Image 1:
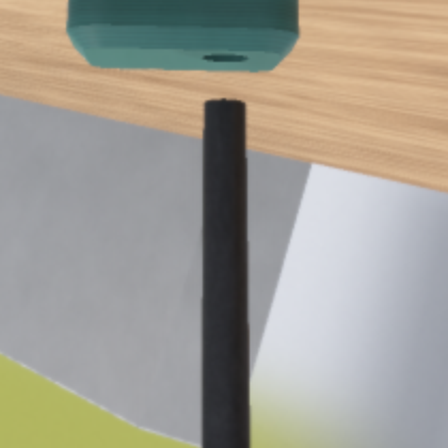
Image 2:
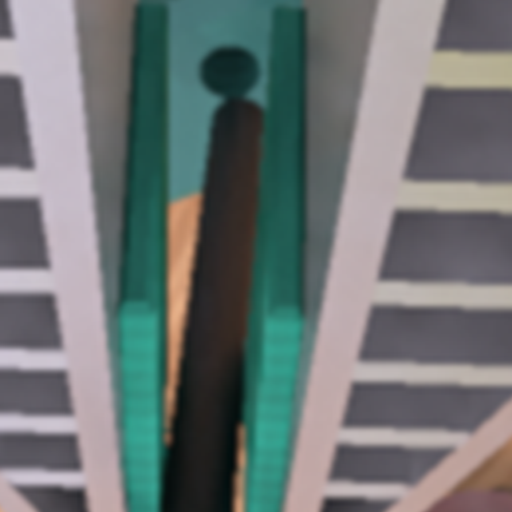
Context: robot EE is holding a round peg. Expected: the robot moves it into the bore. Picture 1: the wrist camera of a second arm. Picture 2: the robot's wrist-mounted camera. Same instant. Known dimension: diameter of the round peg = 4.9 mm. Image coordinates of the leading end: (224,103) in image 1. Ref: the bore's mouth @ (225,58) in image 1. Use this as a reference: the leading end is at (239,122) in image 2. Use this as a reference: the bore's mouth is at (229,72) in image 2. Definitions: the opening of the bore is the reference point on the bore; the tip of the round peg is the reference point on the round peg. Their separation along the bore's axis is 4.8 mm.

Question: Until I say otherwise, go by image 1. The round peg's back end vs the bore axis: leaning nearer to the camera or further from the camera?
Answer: Nearer
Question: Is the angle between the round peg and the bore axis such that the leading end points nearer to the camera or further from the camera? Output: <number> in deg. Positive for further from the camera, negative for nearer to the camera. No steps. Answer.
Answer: 6
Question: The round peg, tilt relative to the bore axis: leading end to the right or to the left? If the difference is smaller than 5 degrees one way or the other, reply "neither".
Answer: neither
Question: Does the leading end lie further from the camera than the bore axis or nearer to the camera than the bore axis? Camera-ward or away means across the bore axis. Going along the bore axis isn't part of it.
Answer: Further
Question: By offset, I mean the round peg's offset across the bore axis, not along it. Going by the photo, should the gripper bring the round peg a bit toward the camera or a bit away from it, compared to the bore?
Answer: A bit toward the camera, 2.2 mm.
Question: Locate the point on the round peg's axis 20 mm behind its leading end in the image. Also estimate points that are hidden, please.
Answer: (225,296)
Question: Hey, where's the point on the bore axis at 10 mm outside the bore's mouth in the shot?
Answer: (225,150)
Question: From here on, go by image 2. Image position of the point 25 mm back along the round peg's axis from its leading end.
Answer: (222,278)
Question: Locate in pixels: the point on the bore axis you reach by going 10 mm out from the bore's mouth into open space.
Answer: (228,136)
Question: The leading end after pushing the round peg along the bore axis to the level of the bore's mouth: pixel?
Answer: (240,92)
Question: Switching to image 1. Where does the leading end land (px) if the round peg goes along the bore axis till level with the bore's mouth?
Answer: (224,61)
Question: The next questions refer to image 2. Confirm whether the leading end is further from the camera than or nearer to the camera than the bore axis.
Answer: Further
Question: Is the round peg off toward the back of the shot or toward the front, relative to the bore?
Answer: Toward the back
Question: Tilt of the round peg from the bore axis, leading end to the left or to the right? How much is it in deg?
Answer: 3 degrees right
